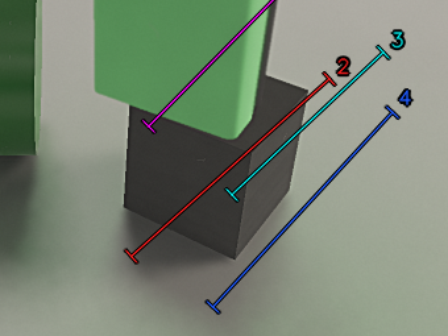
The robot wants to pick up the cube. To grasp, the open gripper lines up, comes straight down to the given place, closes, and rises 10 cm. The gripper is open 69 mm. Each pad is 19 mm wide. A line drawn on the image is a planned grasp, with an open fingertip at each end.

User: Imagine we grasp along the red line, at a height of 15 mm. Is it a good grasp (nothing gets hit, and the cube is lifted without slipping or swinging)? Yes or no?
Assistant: Yes
